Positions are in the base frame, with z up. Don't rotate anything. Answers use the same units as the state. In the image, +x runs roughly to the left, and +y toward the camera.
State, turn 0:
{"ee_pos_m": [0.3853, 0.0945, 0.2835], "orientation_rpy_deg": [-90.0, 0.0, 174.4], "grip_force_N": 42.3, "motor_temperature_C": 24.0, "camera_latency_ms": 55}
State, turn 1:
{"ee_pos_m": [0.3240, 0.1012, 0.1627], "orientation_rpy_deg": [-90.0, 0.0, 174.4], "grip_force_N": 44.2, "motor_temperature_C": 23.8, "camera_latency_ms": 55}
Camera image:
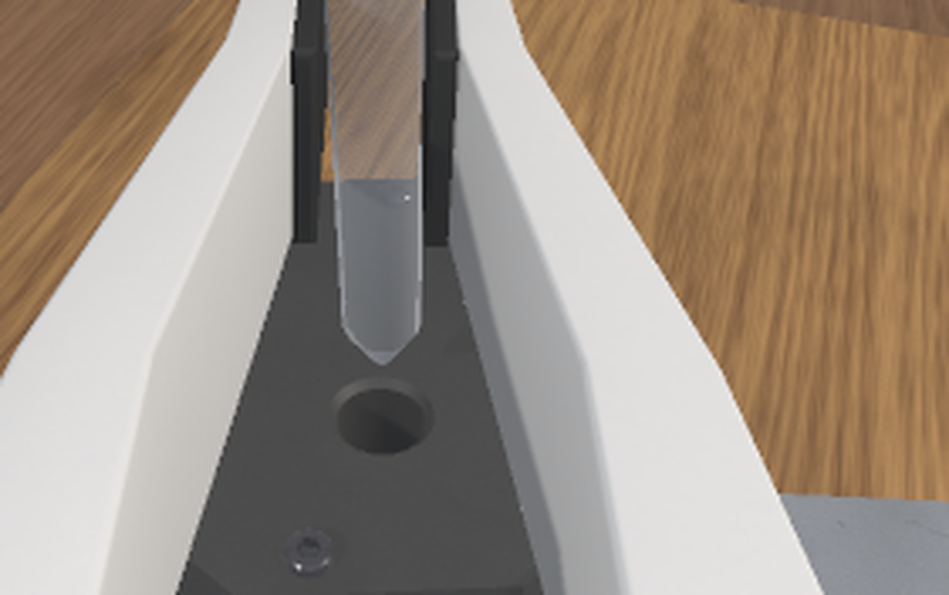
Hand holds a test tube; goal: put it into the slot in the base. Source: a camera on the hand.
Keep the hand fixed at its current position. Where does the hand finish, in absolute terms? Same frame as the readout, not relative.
[0.3240, 0.1012, 0.1627]
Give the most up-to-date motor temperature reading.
23.8 C
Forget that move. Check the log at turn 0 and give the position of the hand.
[0.3853, 0.0945, 0.2835]
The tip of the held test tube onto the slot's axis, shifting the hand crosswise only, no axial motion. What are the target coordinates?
[0.3242, 0.1037, 0.1627]
